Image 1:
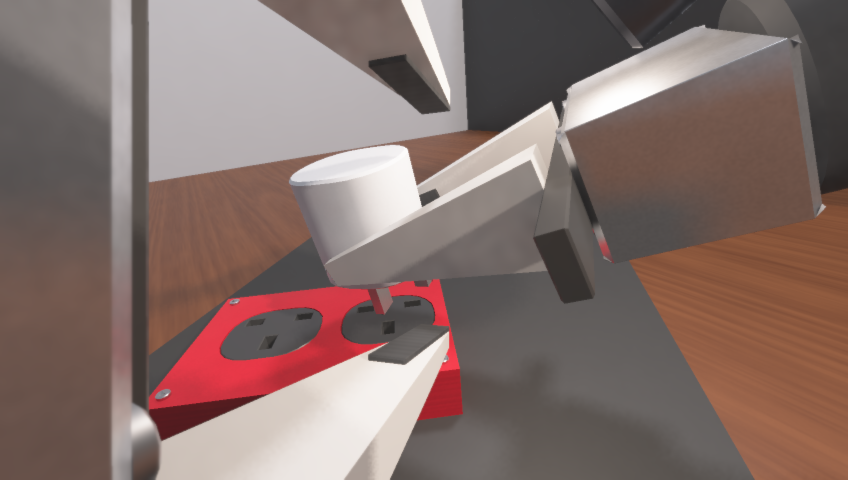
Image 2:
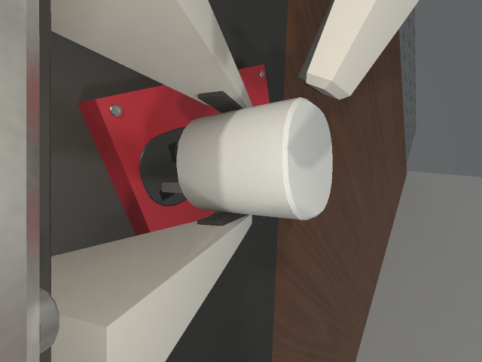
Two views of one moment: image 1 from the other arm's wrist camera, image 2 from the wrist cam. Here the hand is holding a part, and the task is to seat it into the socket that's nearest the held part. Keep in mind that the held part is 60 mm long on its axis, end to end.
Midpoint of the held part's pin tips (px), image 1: (392, 297)
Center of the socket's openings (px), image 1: (388, 317)
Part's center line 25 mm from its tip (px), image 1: (375, 247)
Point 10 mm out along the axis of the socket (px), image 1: (385, 297)
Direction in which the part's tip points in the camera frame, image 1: [0.21, 0.87, 0.45]
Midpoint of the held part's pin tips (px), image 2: (186, 166)
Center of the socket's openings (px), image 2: (179, 166)
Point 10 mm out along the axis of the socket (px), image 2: (192, 168)
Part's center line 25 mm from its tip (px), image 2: (229, 164)
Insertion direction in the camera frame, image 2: [-0.75, -0.13, 0.65]
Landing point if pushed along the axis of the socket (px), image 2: (172, 163)
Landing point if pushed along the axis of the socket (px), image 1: (395, 319)
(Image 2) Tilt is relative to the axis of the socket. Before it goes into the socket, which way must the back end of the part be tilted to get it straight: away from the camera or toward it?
The back end must be tilted 5° toward the camera.
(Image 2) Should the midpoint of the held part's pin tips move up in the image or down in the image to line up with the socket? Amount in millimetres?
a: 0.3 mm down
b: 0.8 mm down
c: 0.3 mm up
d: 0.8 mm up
b
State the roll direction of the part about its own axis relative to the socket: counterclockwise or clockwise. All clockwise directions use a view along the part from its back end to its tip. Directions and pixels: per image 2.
Clockwise
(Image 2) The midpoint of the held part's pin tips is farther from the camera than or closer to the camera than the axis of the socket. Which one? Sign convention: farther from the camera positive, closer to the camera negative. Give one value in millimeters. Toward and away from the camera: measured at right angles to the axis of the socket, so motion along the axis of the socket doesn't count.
-4.3
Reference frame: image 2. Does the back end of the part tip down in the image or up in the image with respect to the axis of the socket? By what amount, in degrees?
8 deg up
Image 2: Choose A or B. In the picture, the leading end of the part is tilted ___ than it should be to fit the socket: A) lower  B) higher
A
